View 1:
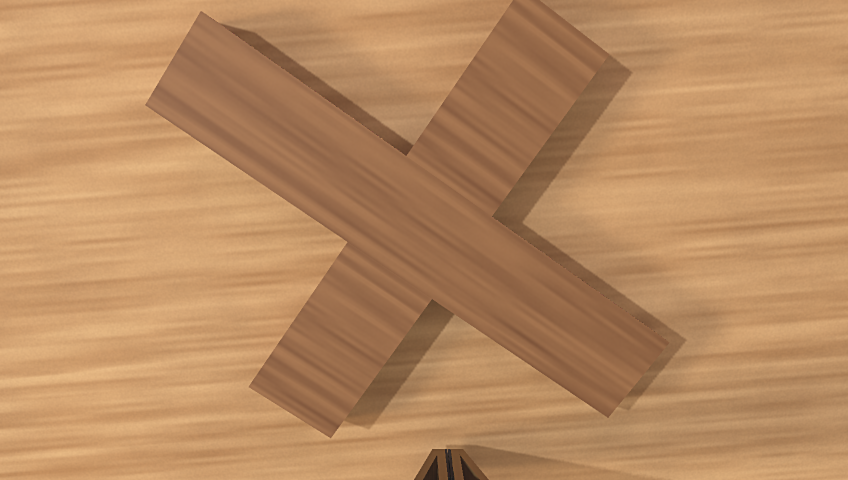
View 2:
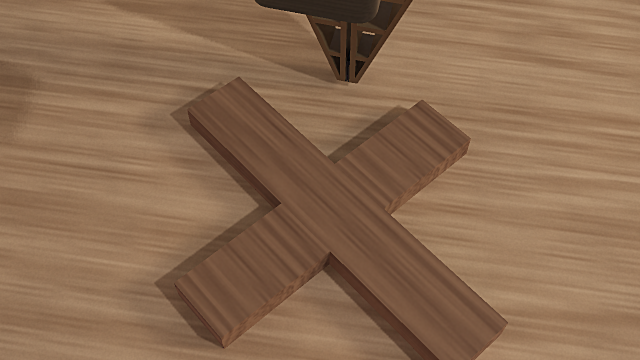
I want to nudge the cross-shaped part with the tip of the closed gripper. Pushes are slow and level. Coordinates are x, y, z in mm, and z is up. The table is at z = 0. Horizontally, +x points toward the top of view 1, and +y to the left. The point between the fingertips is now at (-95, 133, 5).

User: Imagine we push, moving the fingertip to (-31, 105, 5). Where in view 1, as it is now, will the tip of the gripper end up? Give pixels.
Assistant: (543, 271)

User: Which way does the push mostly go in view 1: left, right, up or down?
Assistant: up

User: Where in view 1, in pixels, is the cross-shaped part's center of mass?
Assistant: (419, 226)

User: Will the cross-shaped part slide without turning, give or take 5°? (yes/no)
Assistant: no

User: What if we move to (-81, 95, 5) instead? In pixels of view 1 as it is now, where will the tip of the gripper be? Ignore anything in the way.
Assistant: (566, 423)

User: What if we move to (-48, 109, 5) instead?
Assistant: (527, 326)

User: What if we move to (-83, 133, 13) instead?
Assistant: (449, 448)
